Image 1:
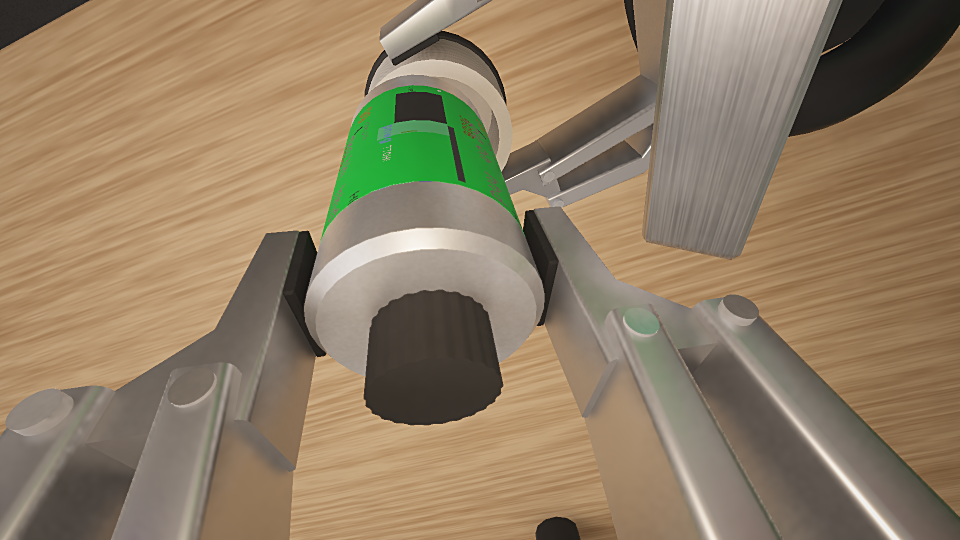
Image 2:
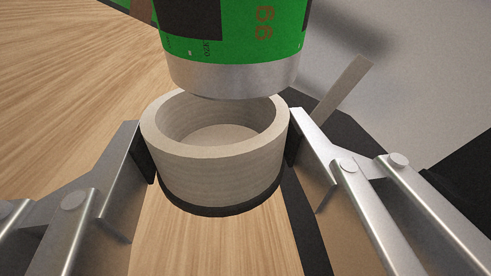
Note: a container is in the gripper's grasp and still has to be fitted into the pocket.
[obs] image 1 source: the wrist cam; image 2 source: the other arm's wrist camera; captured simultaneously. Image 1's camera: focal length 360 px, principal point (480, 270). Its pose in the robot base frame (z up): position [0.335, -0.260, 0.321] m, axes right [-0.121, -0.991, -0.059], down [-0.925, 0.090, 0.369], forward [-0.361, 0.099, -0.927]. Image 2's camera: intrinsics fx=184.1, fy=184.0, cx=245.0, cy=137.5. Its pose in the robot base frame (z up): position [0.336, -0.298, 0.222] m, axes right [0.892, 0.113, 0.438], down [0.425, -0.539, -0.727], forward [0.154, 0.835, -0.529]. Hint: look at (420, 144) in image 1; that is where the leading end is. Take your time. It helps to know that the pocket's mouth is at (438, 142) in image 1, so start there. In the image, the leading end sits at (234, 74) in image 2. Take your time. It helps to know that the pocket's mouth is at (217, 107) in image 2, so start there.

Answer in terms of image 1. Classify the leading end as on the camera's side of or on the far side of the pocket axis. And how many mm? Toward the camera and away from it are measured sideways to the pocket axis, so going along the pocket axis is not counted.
5 mm to the camera's side
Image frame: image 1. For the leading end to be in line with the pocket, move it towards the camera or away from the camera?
Away
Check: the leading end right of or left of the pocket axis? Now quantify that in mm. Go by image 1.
6 mm left
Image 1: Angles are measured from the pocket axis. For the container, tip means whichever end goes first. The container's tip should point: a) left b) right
b
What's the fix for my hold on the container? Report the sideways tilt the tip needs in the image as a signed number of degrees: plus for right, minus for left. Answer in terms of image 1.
2°
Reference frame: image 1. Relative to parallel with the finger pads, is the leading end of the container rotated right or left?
Right
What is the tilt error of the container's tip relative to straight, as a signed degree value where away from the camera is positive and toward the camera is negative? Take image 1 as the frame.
+2°
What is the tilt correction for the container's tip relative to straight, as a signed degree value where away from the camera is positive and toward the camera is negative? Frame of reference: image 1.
-2°
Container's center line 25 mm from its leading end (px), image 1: (422, 186)
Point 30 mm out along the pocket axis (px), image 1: (440, 192)
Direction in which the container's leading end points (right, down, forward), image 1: [-0.14, -0.69, 0.71]
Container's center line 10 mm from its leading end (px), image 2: (233, 42)
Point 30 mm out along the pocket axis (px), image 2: (206, 6)
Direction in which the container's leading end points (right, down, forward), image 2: [-0.02, 0.75, 0.66]
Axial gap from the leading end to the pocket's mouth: 11 mm
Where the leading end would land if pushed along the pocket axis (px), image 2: (235, 102)
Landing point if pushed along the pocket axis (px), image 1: (420, 128)
